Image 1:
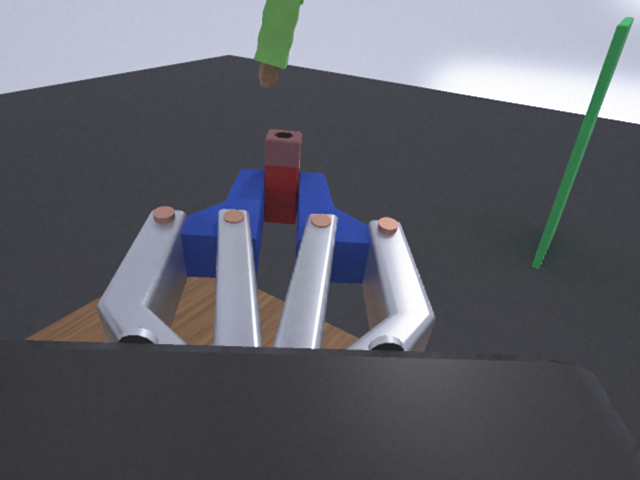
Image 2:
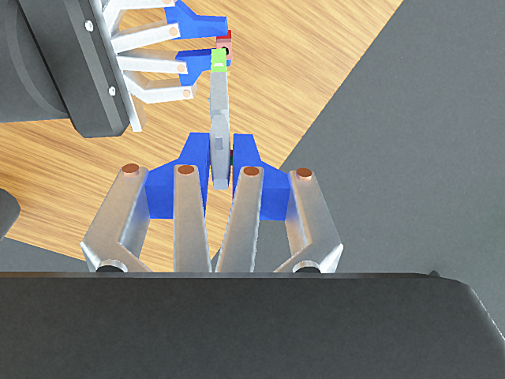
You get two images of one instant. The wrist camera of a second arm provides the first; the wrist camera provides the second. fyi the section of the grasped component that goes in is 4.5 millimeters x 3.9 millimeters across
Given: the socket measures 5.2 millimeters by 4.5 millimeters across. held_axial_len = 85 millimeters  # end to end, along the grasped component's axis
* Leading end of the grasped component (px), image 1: [265, 86]
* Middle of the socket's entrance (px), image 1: [284, 135]
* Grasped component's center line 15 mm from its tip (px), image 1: [280, 18]
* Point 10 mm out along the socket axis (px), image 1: [285, 95]
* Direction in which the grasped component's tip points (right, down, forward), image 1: [-0.28, 0.80, 0.52]
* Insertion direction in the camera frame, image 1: [-0.08, 0.84, 0.54]
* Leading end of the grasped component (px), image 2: [218, 49]
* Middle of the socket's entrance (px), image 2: [224, 51]
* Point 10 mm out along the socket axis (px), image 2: [224, 57]
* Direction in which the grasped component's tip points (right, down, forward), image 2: [-0.07, -0.77, 0.64]
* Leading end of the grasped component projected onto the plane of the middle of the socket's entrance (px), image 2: [219, 42]
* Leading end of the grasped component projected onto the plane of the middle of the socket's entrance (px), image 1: [265, 136]
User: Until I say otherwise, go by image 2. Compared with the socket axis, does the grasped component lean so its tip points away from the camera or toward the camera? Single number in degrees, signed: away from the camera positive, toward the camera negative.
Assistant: -11.3
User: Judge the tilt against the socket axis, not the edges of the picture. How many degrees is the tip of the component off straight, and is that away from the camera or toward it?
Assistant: 11.3°, toward the camera
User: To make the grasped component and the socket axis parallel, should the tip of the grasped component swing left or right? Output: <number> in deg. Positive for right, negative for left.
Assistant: 1.3
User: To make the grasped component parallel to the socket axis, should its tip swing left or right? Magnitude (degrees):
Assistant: Right, 1.3°
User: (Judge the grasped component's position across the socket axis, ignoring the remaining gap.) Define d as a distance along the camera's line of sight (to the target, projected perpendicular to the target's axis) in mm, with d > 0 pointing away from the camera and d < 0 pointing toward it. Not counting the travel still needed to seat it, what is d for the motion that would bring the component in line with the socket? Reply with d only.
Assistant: 4.3
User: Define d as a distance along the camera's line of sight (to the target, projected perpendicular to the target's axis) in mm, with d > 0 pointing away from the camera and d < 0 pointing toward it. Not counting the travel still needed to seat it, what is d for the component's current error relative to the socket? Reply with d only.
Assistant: -4.3
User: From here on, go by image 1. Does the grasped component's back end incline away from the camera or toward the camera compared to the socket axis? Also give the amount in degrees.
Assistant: Toward, 1.0°
